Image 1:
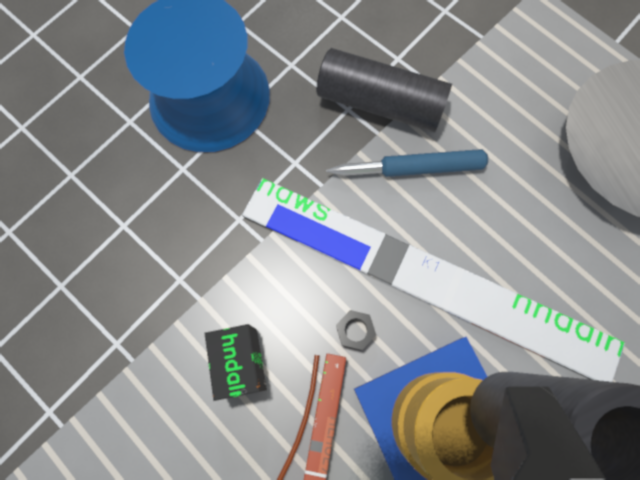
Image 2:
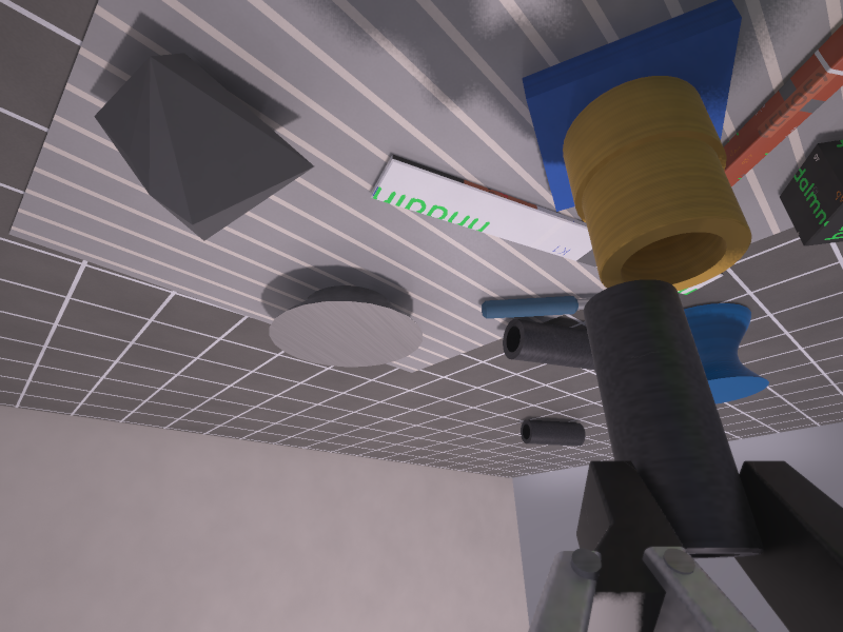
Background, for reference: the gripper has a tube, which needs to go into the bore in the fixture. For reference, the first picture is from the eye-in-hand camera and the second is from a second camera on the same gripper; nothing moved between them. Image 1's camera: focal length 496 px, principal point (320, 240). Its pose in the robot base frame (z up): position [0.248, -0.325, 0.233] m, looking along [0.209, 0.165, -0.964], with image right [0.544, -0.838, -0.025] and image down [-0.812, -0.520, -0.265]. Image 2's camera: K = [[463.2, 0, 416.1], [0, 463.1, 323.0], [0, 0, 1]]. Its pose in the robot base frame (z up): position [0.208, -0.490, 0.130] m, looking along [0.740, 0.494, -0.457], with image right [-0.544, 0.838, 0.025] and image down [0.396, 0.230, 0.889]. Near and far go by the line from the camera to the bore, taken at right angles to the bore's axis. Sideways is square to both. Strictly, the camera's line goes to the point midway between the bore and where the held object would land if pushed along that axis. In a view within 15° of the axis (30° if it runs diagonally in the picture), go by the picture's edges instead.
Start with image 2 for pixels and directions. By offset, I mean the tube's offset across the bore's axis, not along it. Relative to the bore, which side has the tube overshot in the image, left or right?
Left

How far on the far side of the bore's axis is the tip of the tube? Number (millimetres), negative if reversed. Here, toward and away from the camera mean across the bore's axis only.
1.9

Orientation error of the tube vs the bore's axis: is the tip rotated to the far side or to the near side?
far side

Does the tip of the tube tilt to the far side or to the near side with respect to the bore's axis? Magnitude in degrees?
3° to the far side

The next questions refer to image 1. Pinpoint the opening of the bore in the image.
(472, 437)

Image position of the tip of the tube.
(509, 411)

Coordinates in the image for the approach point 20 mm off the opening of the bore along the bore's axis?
(490, 445)

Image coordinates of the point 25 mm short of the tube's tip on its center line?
(544, 422)

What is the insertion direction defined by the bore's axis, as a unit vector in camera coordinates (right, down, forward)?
[0.03, 0.26, 0.96]

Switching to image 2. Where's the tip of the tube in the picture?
(629, 304)

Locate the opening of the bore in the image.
(671, 262)

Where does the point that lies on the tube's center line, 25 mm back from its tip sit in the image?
(651, 388)

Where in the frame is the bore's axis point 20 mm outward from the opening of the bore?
(693, 327)

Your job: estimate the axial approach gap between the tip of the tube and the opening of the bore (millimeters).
8.3

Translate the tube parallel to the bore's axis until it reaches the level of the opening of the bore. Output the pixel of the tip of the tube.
(622, 279)

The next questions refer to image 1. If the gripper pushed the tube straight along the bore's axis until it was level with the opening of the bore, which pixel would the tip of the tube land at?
(500, 409)

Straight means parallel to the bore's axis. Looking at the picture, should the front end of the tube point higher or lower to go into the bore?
lower
